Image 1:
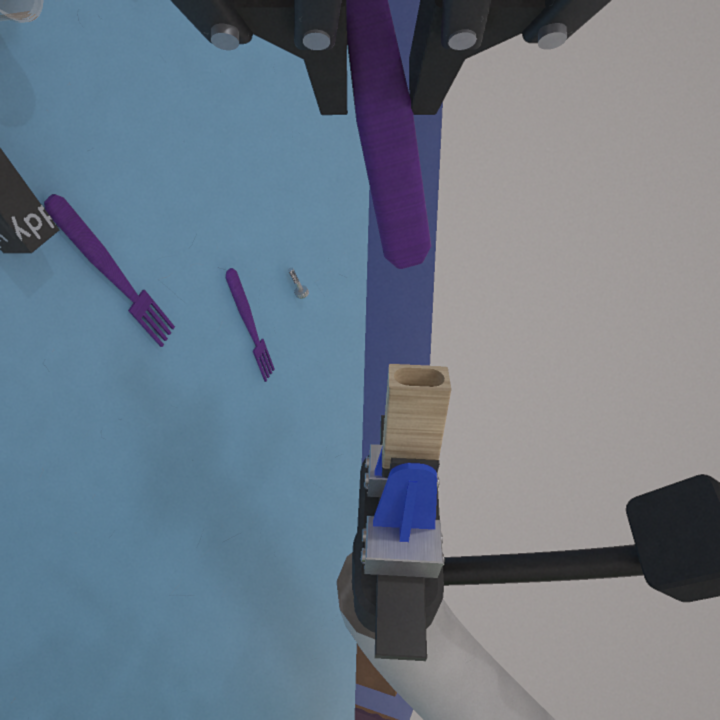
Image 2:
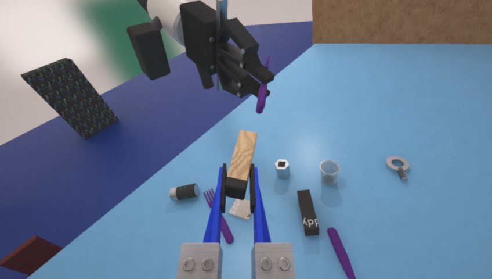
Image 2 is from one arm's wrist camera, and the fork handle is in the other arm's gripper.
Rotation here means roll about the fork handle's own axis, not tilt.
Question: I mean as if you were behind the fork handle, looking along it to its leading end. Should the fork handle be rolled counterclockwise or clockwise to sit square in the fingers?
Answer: Clockwise
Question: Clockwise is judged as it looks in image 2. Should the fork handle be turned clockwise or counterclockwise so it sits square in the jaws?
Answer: Counterclockwise
